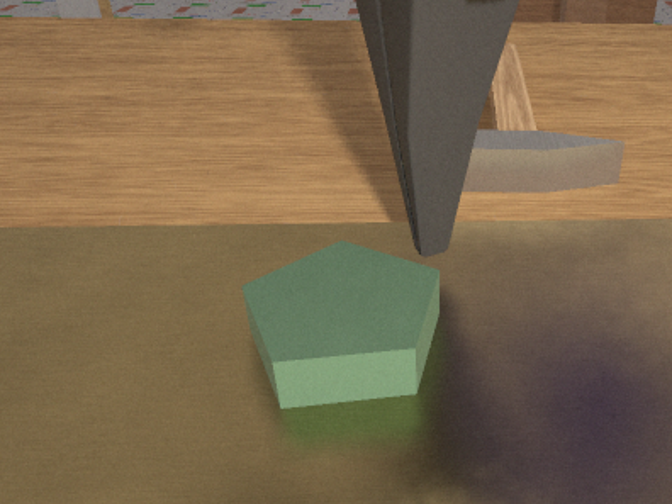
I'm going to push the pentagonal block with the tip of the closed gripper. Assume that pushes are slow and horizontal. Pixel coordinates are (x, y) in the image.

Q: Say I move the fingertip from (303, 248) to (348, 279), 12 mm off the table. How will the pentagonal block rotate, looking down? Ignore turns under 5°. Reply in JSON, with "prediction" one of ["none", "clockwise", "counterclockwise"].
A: {"prediction": "clockwise"}
